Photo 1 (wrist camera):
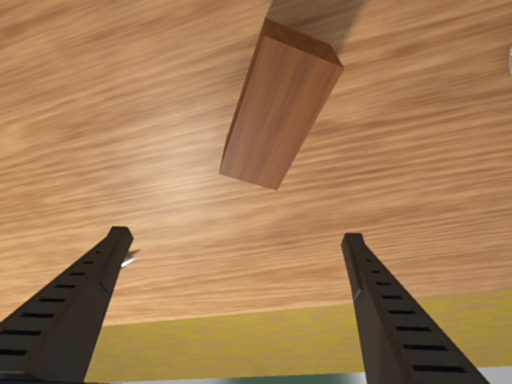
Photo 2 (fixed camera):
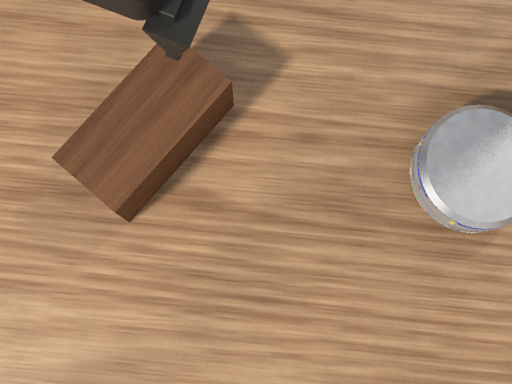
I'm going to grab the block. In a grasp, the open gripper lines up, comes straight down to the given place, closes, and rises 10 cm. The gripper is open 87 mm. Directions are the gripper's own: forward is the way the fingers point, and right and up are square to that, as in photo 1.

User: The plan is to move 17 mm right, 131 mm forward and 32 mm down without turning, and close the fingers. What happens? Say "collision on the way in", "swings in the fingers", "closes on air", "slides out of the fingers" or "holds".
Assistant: holds

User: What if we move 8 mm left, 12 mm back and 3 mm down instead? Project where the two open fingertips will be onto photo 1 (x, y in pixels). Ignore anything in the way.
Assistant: [101, 259] and [325, 266]

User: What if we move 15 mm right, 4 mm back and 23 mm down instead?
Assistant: [176, 272] and [366, 278]

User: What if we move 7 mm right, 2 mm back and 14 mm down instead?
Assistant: [156, 256] and [353, 262]

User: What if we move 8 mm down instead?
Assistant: [137, 244] and [337, 250]

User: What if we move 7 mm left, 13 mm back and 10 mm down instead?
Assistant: [110, 273] and [326, 280]

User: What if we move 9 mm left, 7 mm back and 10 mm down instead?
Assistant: [111, 259] and [317, 266]

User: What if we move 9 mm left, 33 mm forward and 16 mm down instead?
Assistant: [145, 203] and [305, 207]

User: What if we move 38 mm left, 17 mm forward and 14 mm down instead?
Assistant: [77, 221] and [252, 226]
